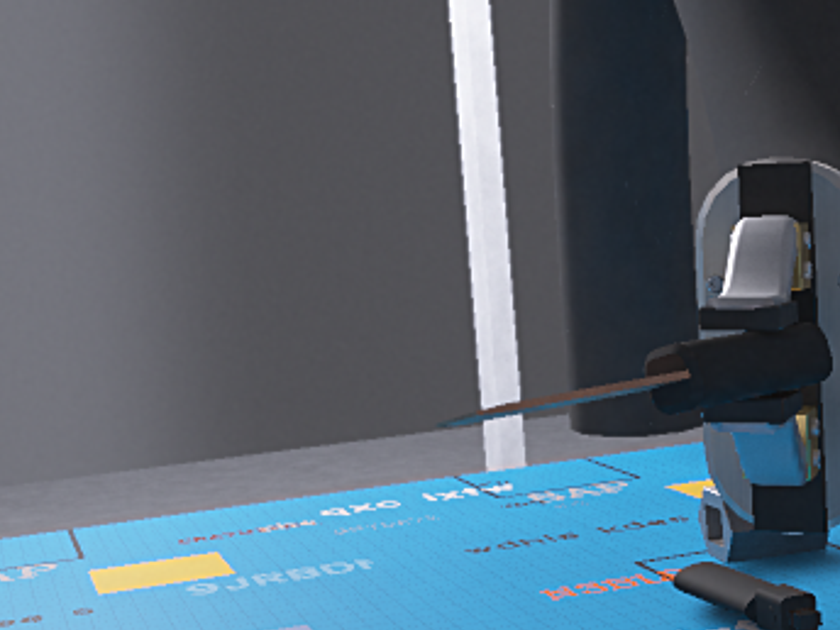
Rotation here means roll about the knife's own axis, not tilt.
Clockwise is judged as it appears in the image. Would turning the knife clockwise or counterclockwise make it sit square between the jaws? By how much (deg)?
15 degrees clockwise
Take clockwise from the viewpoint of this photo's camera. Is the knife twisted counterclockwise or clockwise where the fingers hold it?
Counterclockwise
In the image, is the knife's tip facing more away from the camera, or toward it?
Toward
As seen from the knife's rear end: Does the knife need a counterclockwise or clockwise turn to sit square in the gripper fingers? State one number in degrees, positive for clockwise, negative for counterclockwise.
-15
